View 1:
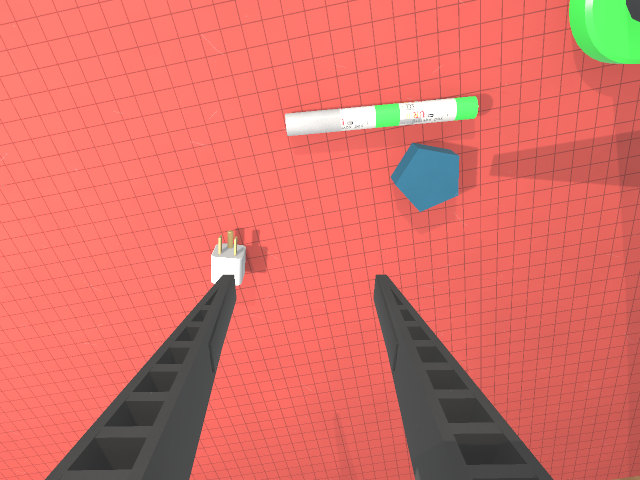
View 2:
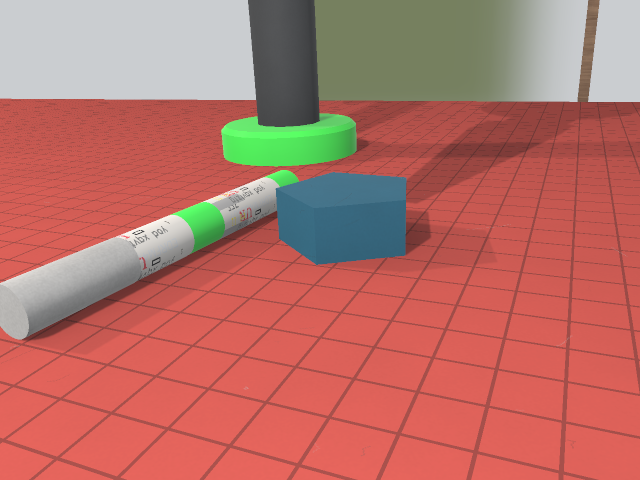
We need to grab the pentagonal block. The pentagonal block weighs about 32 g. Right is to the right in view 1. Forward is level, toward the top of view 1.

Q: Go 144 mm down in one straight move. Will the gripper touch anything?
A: No.
